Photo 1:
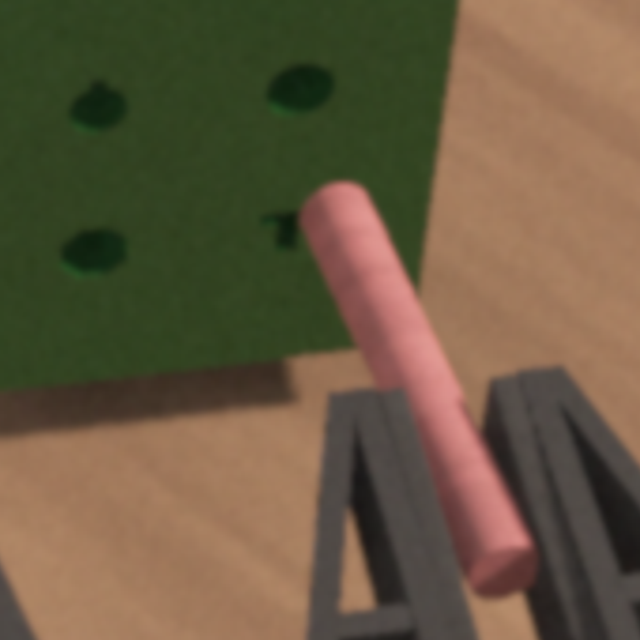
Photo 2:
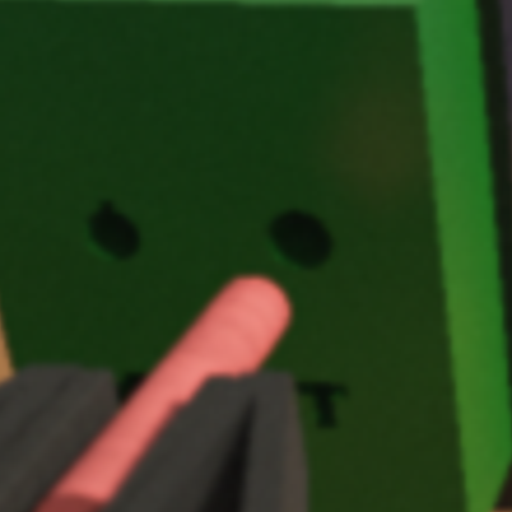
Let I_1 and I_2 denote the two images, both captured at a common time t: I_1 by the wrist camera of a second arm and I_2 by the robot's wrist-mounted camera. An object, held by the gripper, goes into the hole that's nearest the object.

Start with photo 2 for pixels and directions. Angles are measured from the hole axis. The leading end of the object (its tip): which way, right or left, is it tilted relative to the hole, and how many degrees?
Left, 5°

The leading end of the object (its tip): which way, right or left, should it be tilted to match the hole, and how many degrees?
Right, 5°

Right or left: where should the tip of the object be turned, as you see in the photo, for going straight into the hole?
right

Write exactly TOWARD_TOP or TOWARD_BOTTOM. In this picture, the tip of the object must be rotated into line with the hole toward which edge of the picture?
TOWARD_TOP

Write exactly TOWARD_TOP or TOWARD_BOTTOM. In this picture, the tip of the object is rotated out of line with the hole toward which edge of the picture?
TOWARD_BOTTOM

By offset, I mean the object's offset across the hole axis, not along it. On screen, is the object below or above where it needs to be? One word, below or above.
below
